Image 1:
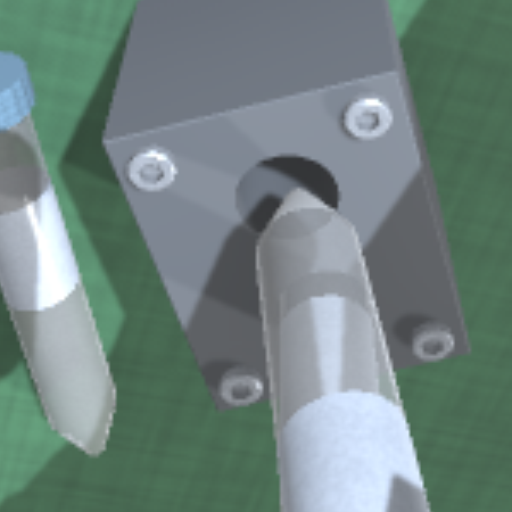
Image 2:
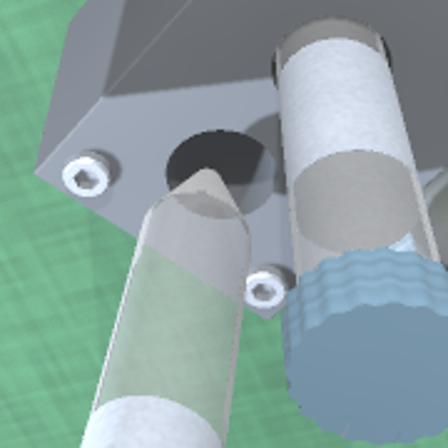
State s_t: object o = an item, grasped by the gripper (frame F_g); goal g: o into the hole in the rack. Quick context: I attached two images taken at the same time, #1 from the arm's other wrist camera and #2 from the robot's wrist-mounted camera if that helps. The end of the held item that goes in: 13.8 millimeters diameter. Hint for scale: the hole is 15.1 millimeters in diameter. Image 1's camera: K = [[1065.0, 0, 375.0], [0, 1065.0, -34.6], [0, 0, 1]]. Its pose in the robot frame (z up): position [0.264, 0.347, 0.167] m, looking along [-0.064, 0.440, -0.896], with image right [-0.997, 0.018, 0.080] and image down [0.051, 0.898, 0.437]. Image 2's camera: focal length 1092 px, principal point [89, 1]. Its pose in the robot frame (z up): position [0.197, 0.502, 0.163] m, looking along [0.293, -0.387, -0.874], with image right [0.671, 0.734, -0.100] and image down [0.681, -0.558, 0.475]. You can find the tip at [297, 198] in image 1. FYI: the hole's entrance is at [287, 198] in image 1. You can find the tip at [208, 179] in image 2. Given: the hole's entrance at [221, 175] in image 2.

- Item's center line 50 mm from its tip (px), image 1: [350, 482]
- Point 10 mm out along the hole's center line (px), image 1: [287, 244]
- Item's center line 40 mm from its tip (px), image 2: [161, 408]
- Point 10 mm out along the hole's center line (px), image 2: [221, 223]
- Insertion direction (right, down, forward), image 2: [0.10, -0.48, 0.87]
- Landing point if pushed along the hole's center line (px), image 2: [208, 171]
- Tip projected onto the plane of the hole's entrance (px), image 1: [297, 191]

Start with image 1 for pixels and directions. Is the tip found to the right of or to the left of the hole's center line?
Right

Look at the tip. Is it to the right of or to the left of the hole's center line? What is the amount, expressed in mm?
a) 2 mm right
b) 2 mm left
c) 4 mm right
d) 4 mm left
a

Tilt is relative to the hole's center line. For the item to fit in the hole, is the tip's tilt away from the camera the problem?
Yes

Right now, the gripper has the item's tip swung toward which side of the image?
Left

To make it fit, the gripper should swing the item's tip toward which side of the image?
Right

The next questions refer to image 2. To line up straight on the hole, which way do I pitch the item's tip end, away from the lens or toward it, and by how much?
Toward the lens, 2°

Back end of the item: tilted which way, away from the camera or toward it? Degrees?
Toward the camera, 2°
